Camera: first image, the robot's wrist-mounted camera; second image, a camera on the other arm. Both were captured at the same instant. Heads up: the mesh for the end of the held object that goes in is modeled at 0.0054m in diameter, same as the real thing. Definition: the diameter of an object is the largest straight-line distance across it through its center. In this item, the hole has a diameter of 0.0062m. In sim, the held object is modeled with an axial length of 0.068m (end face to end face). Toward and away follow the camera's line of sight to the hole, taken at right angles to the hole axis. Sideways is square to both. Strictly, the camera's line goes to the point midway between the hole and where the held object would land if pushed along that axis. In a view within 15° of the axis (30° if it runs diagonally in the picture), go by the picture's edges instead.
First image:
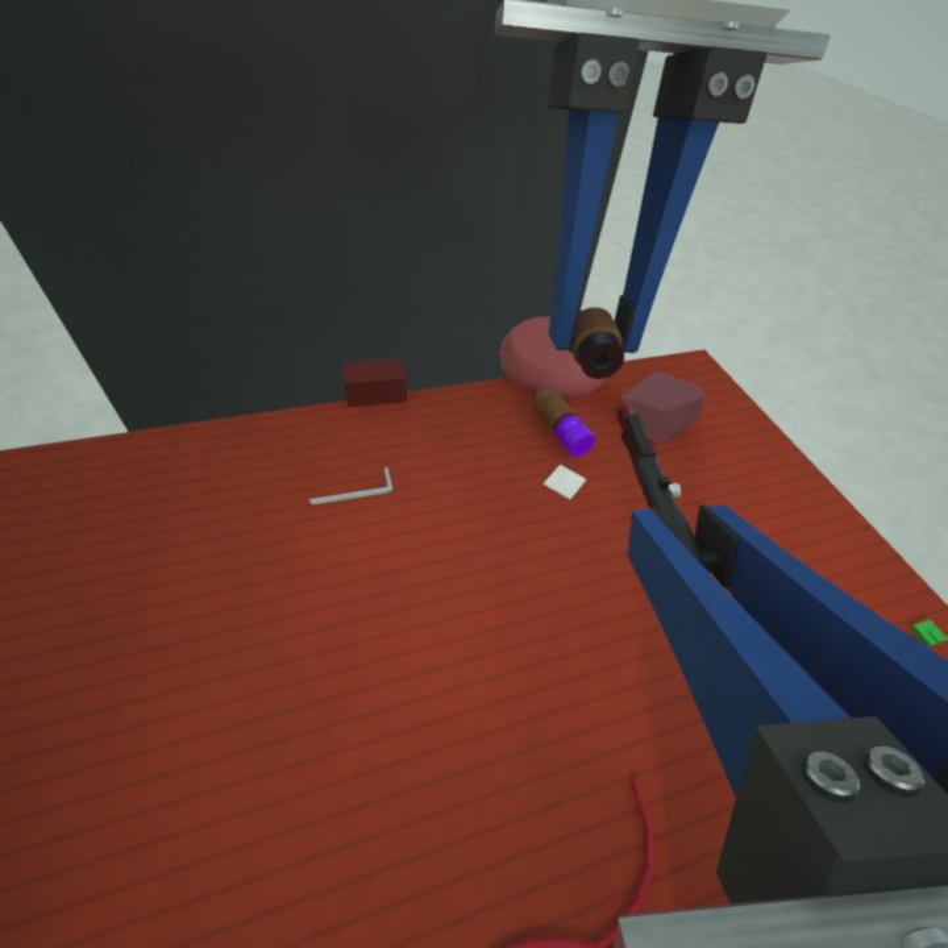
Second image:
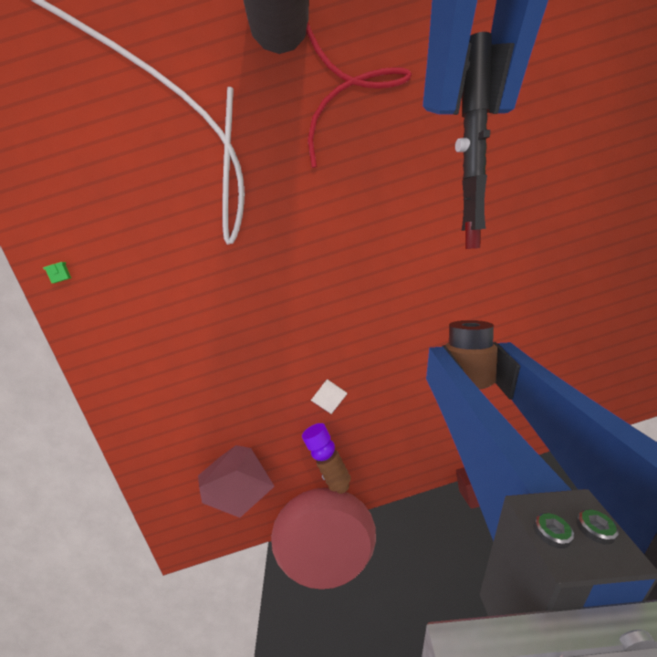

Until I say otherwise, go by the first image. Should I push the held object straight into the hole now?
Yes. It's lined up and straight, so guide it straight in.
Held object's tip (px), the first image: (623, 412)
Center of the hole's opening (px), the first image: (603, 361)
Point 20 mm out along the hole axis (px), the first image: (616, 394)
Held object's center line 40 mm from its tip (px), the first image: (661, 502)
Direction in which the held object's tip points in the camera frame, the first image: [-0.08, -0.74, 0.67]
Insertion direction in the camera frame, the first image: [-0.08, -0.74, 0.67]
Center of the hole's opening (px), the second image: (470, 324)
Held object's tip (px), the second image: (472, 248)
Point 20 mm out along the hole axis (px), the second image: (472, 274)
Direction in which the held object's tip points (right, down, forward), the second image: [0.07, 0.97, 0.23]
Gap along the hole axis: 30 mm
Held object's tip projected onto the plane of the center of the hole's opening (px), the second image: (470, 324)
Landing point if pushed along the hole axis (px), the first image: (603, 361)
